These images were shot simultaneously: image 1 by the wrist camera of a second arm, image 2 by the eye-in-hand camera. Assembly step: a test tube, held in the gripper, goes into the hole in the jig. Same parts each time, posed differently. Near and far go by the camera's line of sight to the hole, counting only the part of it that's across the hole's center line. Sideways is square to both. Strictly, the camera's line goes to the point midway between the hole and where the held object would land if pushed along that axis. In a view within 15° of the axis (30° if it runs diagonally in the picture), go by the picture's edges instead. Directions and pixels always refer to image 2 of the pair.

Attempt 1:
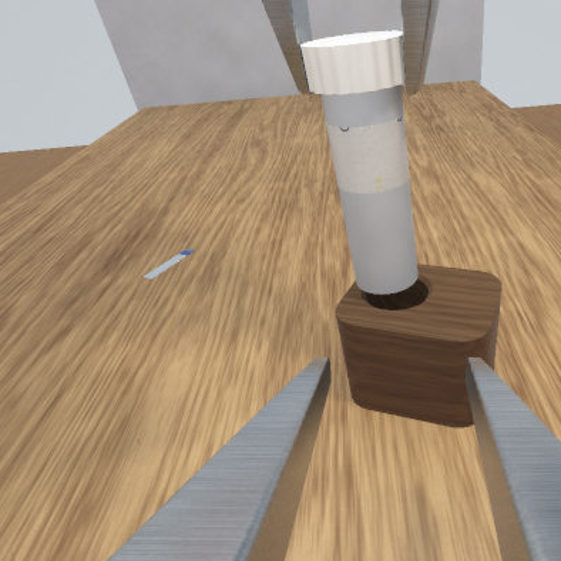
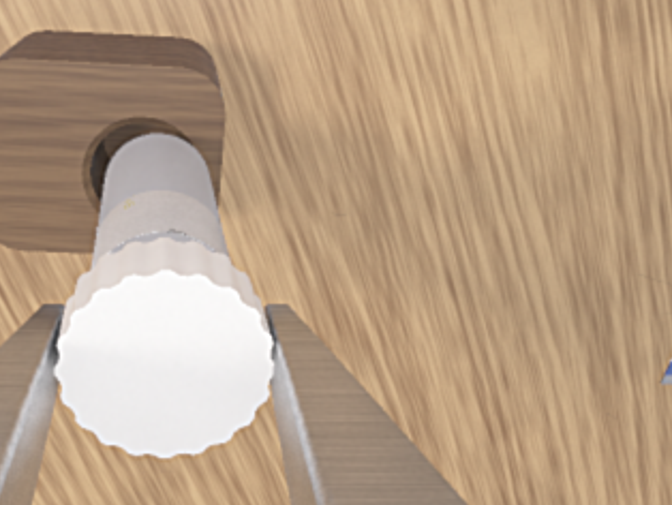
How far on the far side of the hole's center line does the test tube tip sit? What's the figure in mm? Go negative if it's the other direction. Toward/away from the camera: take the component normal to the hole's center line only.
0.2
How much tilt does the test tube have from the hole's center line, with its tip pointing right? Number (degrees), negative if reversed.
-2
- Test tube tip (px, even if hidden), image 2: [157, 184]
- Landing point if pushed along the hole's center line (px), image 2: [158, 178]

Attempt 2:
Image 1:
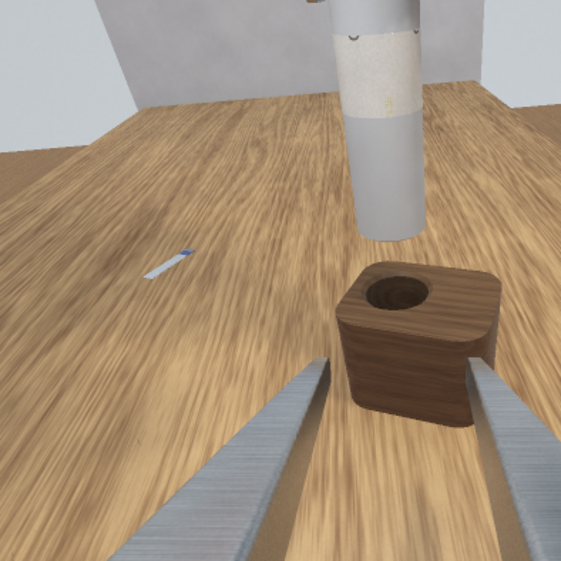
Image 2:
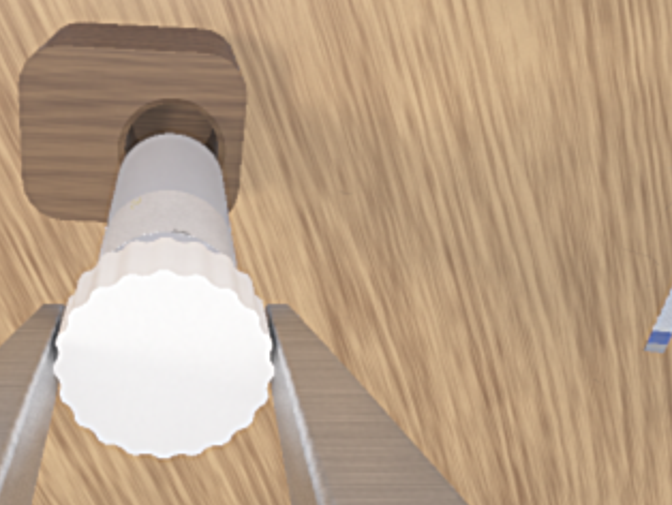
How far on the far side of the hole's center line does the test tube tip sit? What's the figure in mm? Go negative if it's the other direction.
0.0
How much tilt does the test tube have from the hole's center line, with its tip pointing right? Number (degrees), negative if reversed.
0
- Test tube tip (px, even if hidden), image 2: [170, 184]
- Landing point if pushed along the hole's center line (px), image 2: [171, 152]

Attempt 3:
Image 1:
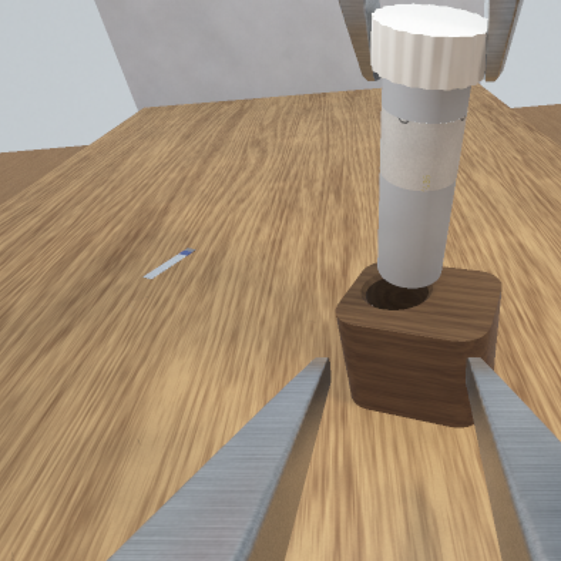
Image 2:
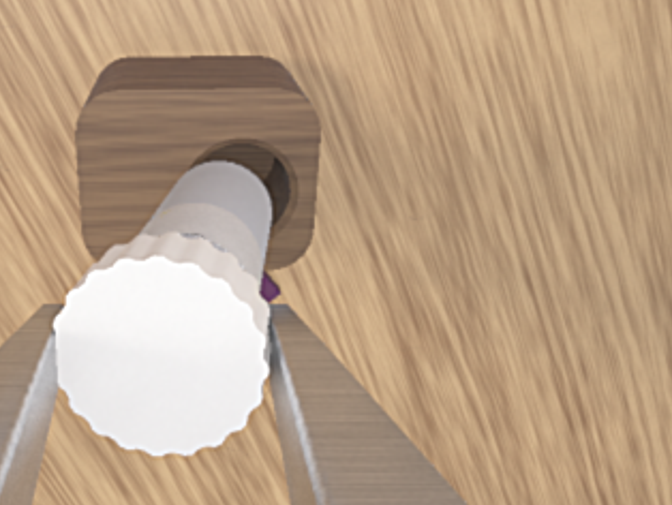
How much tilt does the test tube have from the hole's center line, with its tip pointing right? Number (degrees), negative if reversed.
8
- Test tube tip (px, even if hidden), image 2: [219, 211]
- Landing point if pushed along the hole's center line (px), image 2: [218, 198]

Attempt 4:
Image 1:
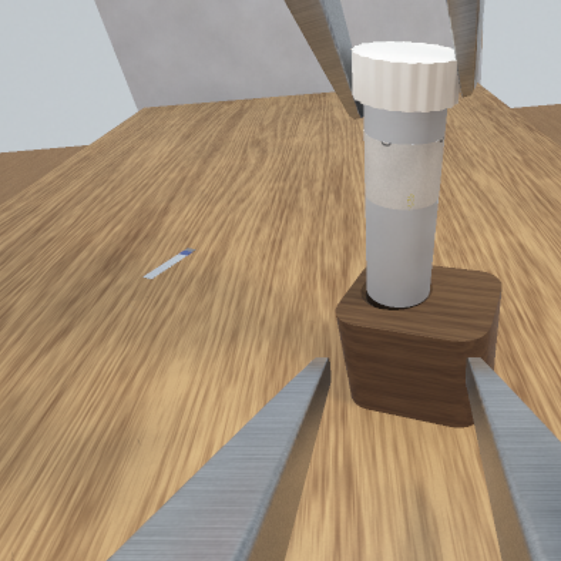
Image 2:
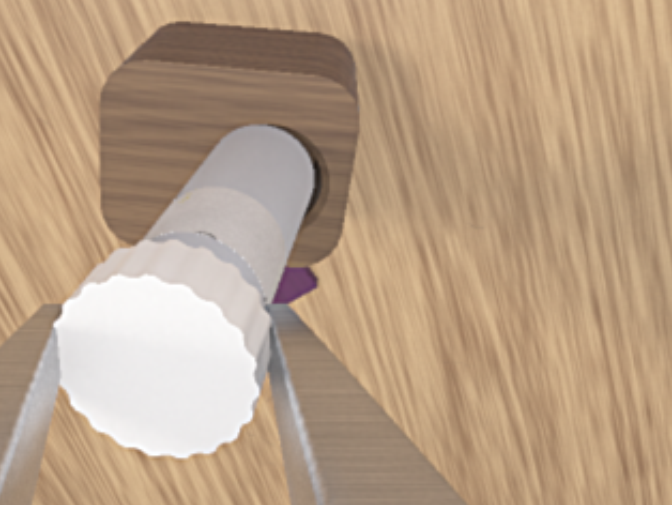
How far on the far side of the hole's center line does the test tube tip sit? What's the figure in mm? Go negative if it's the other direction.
-2.4
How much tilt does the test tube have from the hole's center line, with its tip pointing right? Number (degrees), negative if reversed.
6
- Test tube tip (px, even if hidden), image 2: [260, 176]
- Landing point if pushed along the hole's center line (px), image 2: [261, 174]

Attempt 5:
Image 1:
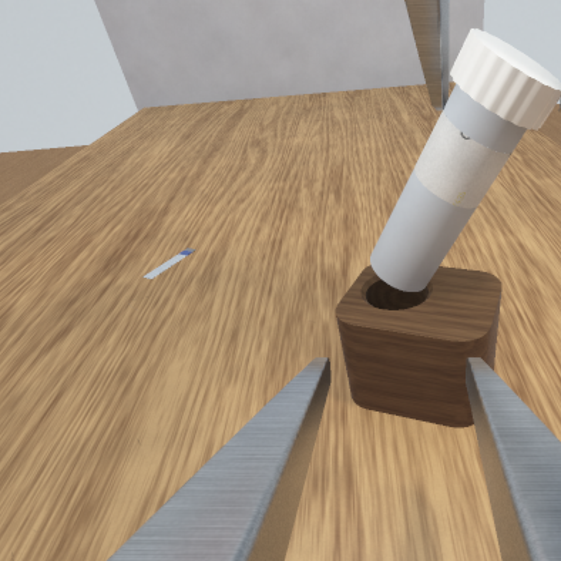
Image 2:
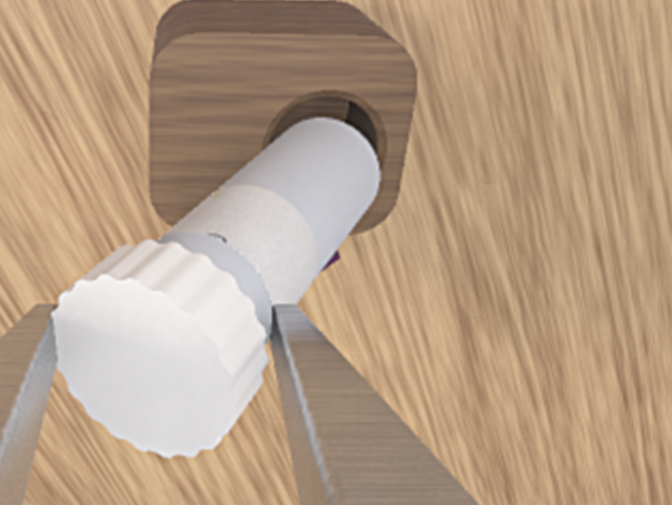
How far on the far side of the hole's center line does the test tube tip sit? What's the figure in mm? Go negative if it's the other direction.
1.2
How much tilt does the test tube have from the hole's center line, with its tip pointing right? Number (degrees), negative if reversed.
26
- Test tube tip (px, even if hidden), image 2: [325, 170]
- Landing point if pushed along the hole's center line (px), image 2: [320, 158]

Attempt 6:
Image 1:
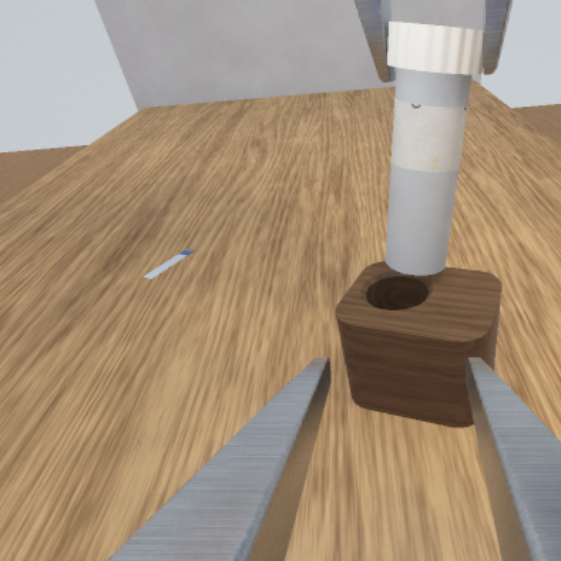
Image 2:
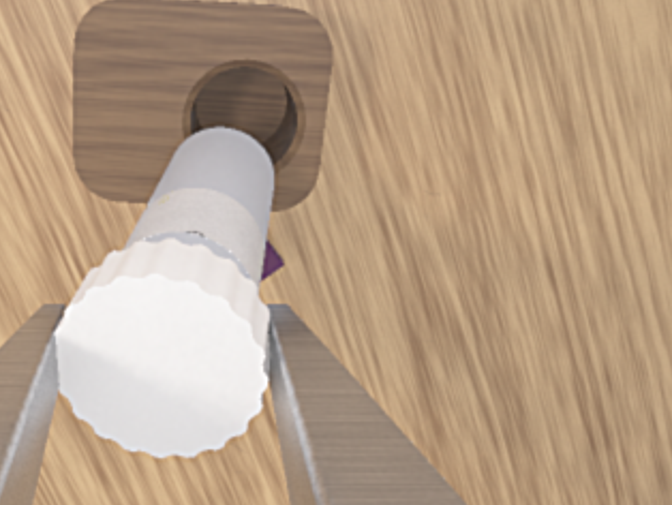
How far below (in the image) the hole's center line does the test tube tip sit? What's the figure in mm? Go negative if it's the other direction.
13.6
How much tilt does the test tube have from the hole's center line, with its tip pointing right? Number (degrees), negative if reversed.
6
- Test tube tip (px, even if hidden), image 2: [221, 178]
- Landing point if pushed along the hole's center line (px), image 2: [221, 173]
